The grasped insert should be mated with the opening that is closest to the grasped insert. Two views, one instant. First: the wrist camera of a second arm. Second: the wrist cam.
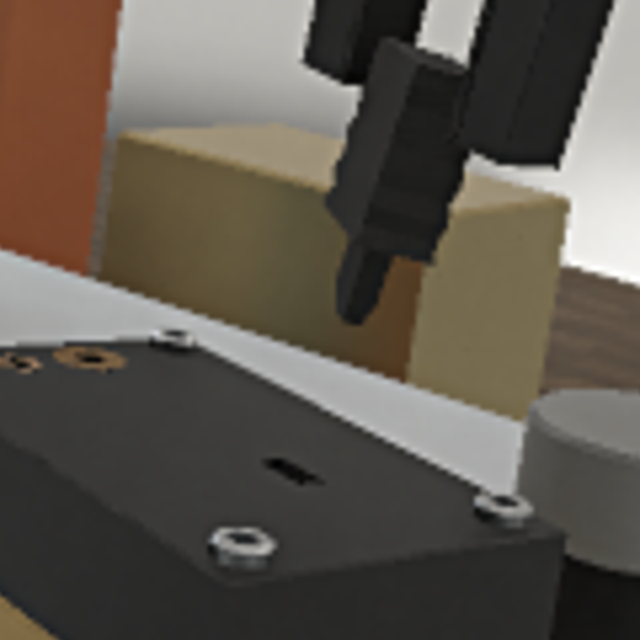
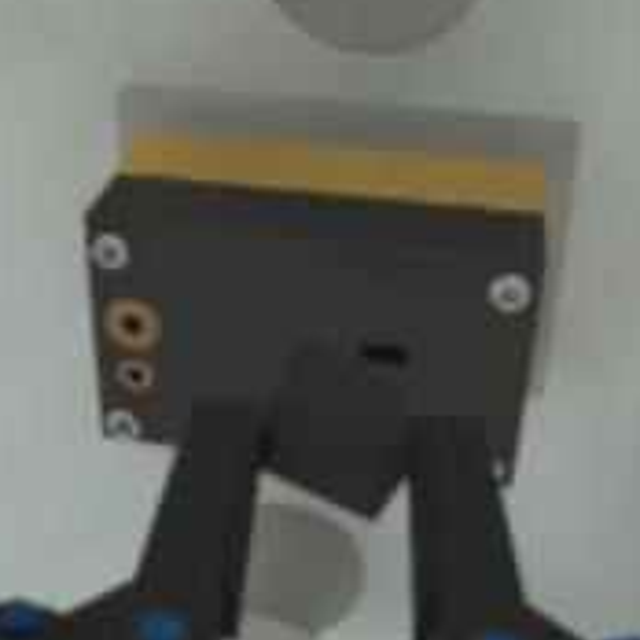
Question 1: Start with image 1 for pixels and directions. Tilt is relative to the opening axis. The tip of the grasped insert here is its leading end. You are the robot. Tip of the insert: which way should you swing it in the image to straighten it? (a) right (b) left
a
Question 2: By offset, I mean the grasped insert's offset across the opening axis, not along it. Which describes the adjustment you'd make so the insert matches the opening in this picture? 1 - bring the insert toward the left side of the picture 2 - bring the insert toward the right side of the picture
1
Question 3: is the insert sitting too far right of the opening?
yes
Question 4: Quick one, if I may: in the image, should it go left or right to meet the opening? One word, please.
left
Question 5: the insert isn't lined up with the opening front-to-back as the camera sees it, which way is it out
back, away from the camera
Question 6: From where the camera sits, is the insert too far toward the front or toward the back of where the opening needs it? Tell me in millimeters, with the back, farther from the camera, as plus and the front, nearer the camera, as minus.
+11.1 mm
